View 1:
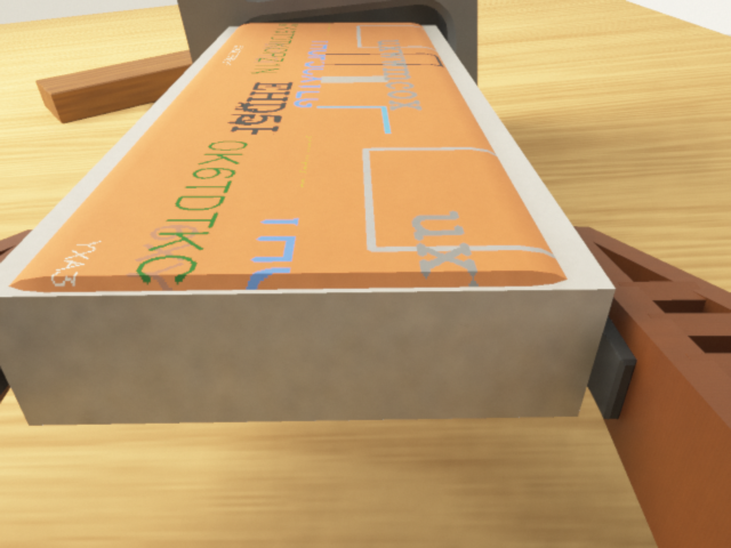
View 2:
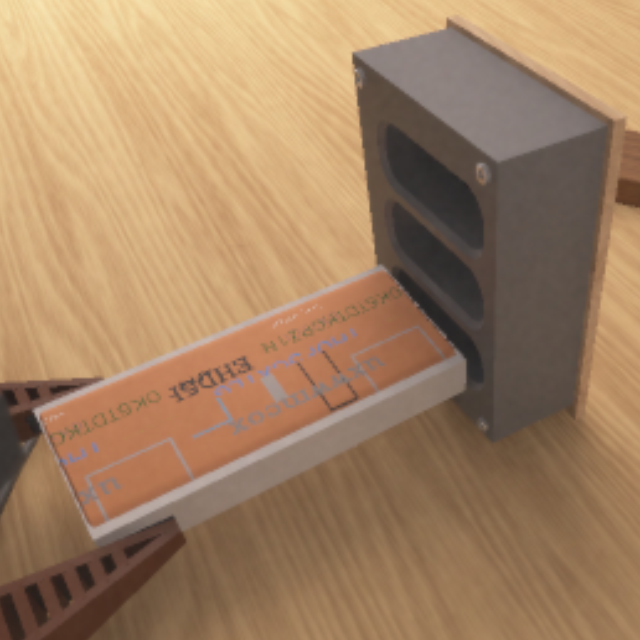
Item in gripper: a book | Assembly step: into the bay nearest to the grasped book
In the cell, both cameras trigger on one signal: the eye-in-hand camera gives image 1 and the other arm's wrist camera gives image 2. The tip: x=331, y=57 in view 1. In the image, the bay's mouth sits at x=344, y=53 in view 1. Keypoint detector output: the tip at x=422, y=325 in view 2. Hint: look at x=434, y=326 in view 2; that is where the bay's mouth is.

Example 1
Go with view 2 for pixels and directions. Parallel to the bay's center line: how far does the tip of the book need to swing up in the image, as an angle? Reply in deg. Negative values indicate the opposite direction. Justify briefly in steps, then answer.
Tip at x=422, y=325
50 mm back along its center line: x=292, y=384
If it were straight, that would be at x=290, y=378
The difference has a component of 5.4 px down in the image
At about 3.09 px/mm, that's 5.4 / 3.09 = 1.7 mm
Its rear end leans asin(1.7 / 50) = 2° that way, so its tip points up in the image
Answer: -2
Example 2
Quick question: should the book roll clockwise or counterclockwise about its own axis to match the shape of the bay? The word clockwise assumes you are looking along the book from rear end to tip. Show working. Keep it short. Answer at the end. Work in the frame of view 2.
Across its tip, its midline runs from x=382, y=279 to x=464, y=374
Matched to the bay, that would run from x=383, y=285 to x=464, y=368
So it's rolled about 6° clockwise
Answer: Counterclockwise
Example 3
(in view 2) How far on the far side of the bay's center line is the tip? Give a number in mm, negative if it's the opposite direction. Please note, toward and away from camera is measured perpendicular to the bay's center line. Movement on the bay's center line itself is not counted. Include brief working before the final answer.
Tip at x=422, y=325, bay at x=434, y=326
Gap along the axis ≈ 3.2 mm
Pushed straight in, it lands at x=429, y=321
Its miss has a component of 2.7 px away from the camera
Scale that way ≈ 1.07 px/mm
Offset = 2.7 / 1.07 = 2.5 mm
Answer: 2.5
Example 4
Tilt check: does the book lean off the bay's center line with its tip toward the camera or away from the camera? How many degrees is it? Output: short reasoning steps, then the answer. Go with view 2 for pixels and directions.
If it were straight, the book would be seen about 69° from end-on
It's seen about 70° from end-on
Its rear end leans 70 - 69 = 1° away from the camera, so its tip points toward the camera
Answer: Toward, 1 deg
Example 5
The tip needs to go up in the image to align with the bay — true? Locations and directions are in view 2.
No
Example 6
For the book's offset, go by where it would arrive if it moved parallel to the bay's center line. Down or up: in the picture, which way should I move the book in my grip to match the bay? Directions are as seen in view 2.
down
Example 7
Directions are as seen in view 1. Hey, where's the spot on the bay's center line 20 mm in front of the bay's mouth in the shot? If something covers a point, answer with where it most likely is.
x=342, y=68
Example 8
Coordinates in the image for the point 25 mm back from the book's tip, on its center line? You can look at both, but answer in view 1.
x=328, y=81
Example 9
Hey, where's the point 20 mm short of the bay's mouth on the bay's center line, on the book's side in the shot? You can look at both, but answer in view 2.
x=384, y=347
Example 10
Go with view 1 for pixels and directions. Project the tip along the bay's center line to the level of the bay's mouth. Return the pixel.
x=332, y=54
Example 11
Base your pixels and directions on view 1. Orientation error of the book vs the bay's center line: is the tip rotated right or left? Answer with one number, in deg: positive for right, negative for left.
-1
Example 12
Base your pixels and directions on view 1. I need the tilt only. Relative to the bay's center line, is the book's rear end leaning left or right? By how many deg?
Right, 1 deg
